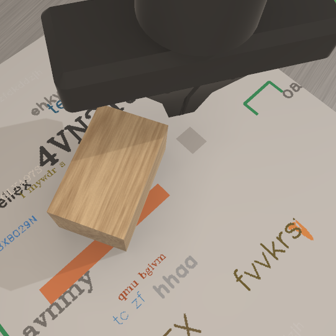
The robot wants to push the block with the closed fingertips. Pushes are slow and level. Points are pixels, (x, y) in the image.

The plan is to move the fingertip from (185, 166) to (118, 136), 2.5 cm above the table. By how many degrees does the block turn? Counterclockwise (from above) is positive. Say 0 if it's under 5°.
42
